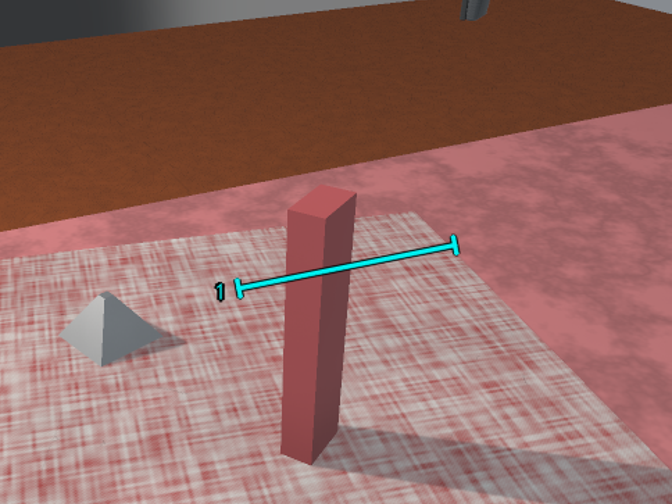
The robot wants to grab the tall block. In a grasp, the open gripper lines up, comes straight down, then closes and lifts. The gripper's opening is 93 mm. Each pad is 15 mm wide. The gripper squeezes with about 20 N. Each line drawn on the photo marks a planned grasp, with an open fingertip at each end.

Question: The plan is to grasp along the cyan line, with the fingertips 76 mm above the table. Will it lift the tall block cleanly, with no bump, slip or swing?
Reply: No.
